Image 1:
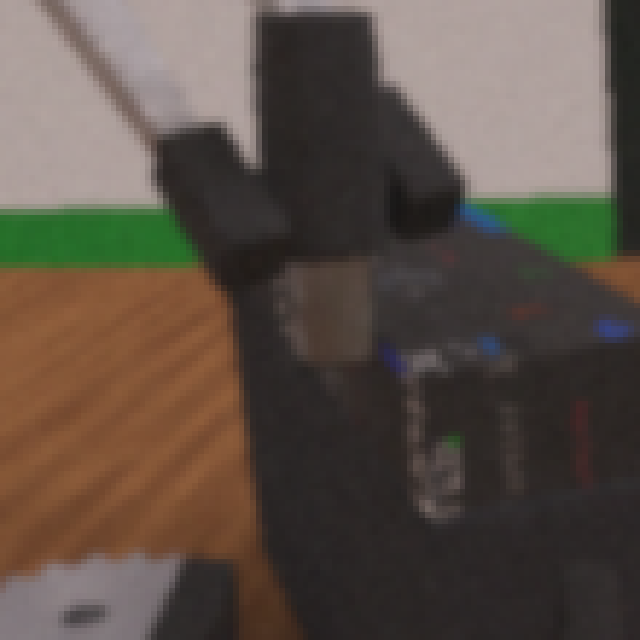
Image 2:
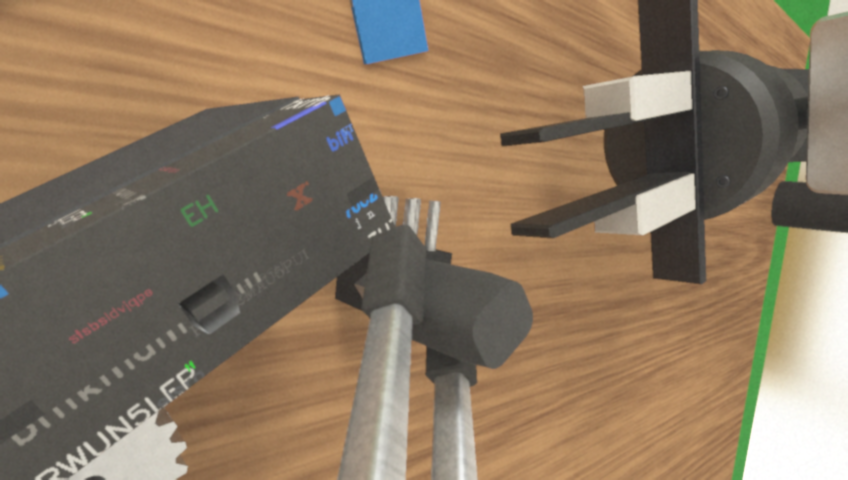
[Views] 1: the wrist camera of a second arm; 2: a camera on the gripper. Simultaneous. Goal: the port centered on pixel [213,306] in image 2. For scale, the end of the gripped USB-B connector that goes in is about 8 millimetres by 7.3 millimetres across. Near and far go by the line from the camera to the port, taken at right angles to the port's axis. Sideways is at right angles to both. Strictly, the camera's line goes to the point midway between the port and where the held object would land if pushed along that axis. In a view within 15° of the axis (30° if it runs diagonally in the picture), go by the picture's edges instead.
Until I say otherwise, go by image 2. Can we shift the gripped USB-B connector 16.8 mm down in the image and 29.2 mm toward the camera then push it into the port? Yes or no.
No. Tilt the gripped USB-B connector's back end 3 deg away from the camera, pivoting on its leading end. Twist it 3 deg clockwise, as seen from its back end. Then make that move, and slide it straight in.
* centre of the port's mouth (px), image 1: (408, 279)
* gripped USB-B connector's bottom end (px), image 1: (331, 354)
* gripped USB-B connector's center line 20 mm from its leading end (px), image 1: (321, 175)
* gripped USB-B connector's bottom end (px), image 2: (374, 285)
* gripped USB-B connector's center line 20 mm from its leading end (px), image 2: (435, 303)
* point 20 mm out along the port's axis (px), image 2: (261, 341)
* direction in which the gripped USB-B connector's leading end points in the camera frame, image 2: [-0.64, -0.11, 0.76]
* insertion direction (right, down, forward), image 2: [-0.65, -0.15, 0.74]
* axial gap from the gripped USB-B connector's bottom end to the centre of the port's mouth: 0.4 mm
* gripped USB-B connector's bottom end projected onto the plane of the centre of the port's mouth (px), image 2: (373, 284)
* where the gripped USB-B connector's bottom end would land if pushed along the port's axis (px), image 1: (331, 357)
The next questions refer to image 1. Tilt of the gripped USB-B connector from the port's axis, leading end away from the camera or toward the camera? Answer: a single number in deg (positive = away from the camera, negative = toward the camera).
-1
